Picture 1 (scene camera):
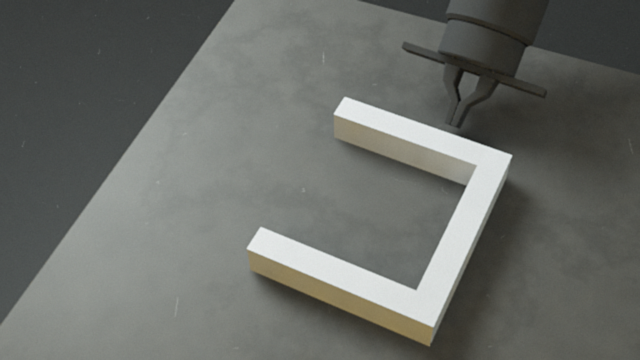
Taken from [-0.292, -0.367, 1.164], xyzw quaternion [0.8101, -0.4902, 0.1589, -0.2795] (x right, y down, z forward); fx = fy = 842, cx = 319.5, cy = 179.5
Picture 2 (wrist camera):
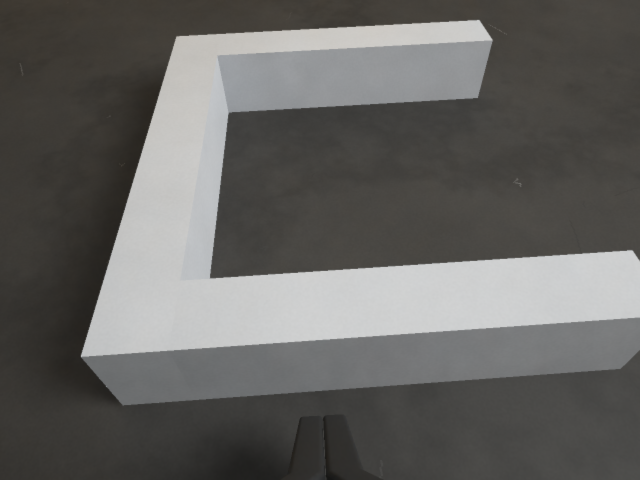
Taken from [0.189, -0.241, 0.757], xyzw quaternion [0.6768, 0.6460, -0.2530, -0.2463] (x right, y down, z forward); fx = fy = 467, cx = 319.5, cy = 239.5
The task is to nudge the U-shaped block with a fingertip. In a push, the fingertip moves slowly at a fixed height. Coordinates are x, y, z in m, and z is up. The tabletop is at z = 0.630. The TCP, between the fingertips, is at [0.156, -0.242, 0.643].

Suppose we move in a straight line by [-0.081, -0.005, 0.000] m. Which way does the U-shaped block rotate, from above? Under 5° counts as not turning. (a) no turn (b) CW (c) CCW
a

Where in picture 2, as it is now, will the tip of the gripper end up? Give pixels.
[298, 210]

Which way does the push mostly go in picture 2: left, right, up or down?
up

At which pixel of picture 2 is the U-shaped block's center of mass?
[297, 166]

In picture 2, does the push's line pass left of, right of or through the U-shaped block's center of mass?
Through it
